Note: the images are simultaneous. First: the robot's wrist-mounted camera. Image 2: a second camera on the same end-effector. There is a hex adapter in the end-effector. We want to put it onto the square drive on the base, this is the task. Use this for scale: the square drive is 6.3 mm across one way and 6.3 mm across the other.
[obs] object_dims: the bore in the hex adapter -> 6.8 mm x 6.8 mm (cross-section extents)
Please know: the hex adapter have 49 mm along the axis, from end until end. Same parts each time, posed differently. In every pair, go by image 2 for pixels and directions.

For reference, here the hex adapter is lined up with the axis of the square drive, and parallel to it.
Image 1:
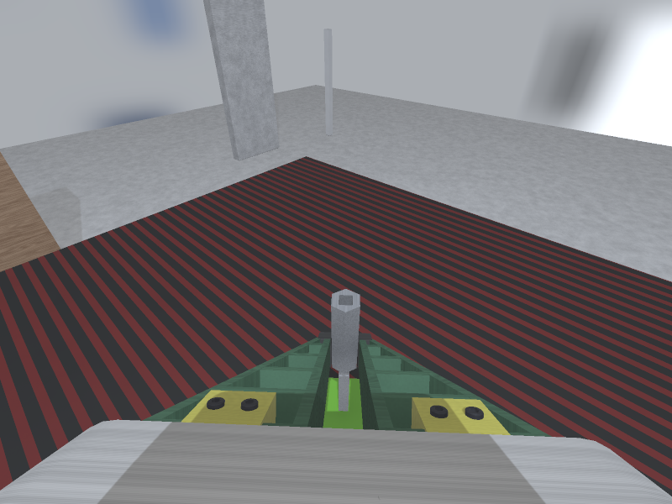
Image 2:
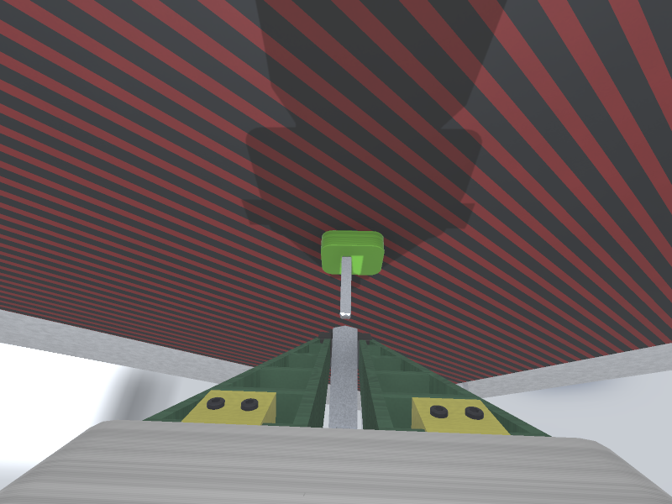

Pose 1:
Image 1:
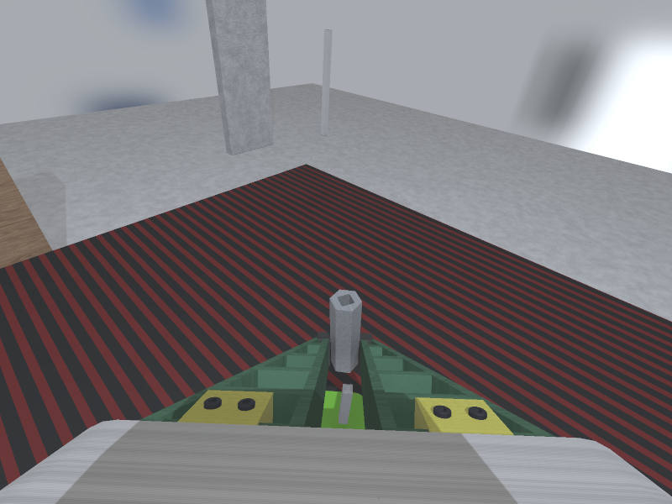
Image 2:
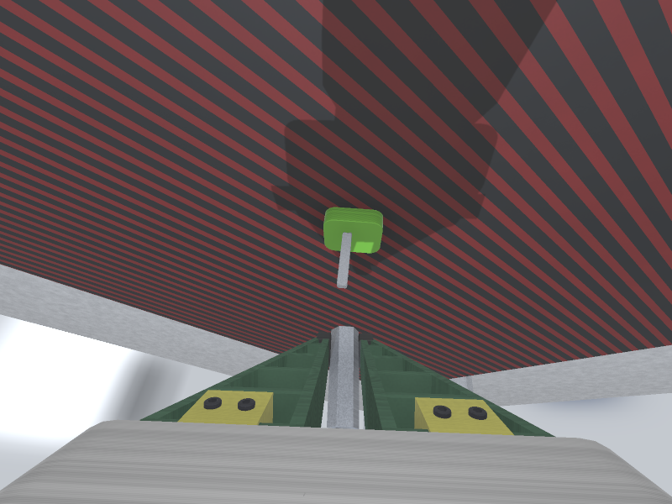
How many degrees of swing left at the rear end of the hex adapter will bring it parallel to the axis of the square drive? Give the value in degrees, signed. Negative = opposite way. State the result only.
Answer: 4
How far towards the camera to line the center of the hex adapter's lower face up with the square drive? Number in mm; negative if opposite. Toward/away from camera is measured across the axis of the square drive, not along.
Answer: -2
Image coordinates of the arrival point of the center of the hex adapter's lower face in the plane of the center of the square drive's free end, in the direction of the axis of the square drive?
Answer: (349, 285)

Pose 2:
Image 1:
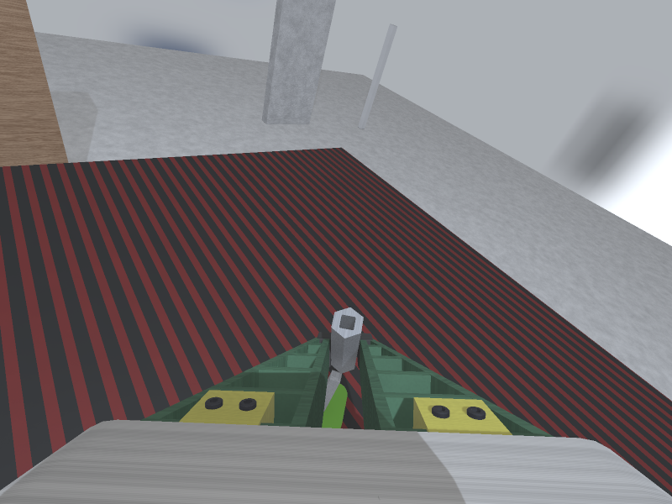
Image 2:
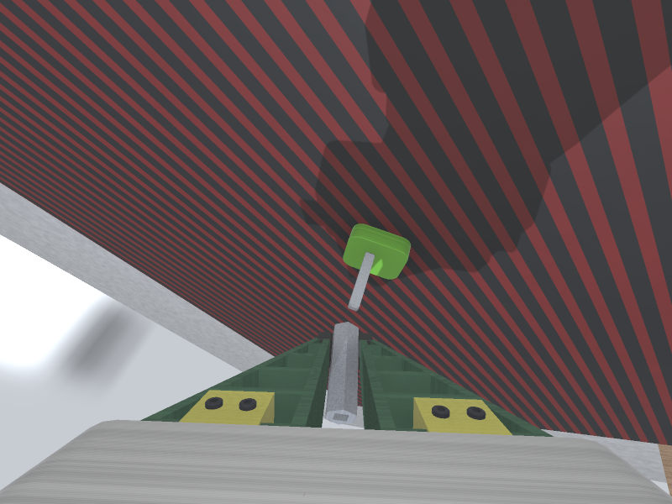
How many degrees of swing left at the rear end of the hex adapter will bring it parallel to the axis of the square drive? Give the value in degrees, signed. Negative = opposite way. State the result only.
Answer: 12
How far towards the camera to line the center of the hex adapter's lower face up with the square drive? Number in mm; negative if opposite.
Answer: 2
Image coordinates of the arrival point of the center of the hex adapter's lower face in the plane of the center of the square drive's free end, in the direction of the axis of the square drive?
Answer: (352, 309)
